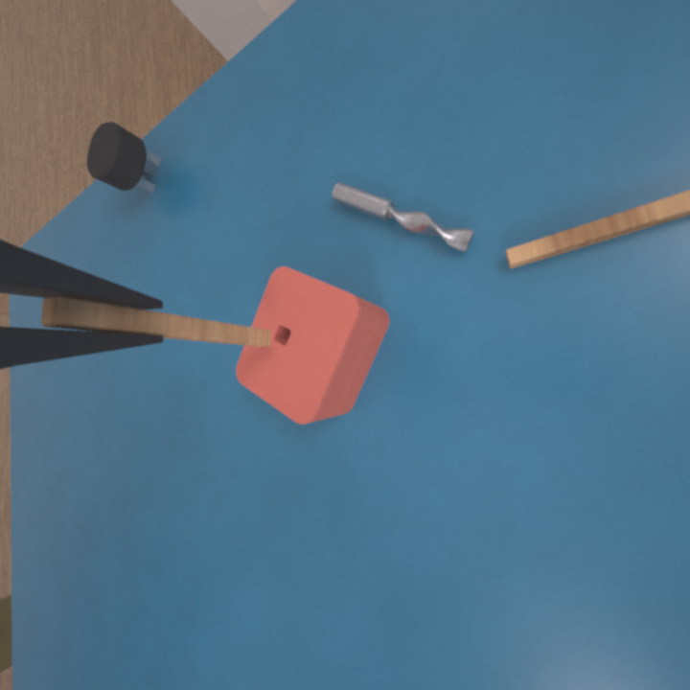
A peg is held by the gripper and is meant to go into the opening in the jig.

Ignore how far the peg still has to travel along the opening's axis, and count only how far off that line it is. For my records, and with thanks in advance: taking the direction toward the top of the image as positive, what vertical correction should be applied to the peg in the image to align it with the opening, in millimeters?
+2.5 mm
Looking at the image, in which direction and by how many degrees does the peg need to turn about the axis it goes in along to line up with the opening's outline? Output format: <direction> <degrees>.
clockwise 25.7
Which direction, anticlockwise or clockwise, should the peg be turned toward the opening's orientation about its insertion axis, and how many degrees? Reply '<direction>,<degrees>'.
clockwise,25.7
